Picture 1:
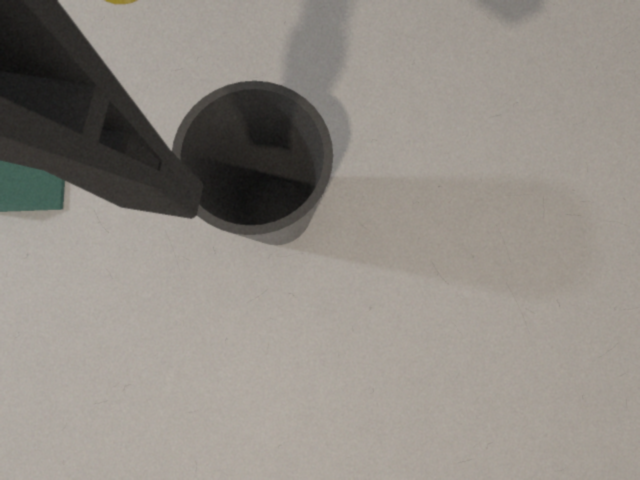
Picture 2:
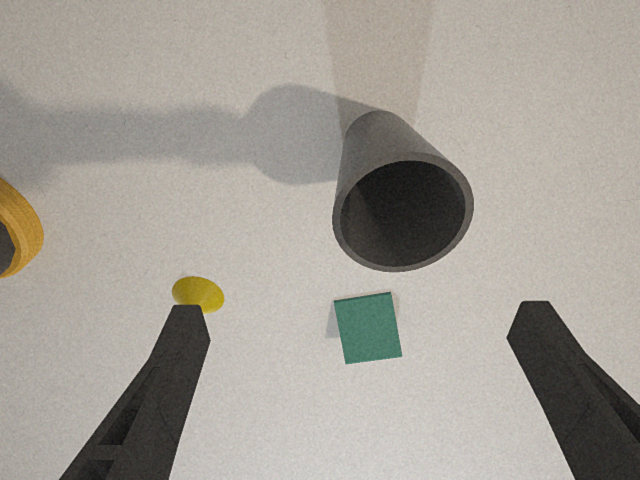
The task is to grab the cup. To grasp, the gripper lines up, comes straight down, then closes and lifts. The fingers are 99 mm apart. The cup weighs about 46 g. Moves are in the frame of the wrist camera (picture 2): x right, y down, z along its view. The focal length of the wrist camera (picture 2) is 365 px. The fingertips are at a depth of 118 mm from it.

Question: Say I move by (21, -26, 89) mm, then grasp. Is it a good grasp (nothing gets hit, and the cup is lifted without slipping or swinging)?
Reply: No.
